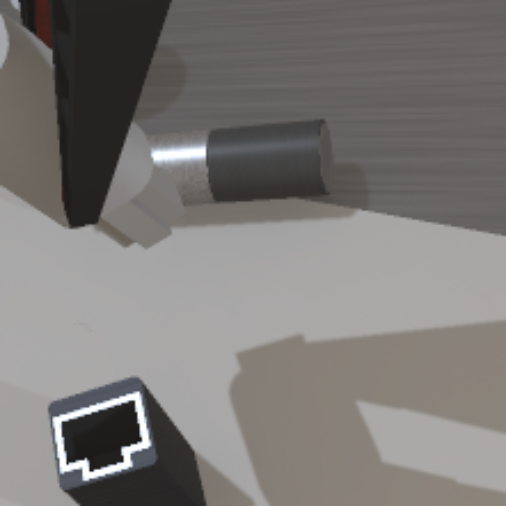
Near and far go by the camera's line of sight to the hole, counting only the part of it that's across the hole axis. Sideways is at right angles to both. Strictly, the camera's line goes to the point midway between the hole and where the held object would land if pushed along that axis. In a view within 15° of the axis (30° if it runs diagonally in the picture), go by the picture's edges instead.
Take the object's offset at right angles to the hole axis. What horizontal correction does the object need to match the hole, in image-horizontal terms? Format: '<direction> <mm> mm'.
left 25.6 mm
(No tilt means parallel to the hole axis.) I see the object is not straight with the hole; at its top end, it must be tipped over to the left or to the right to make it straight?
It must be tipped to the right.
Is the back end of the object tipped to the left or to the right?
left
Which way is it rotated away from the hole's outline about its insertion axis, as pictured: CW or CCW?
CCW
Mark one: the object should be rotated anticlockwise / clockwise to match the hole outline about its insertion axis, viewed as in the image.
clockwise
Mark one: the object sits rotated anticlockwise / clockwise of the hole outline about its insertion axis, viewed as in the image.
anticlockwise
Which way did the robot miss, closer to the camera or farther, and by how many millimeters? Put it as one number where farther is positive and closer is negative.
+24.4 mm
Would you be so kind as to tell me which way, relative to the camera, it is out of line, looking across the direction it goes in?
Away from the camera
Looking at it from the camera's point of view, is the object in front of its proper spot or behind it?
behind
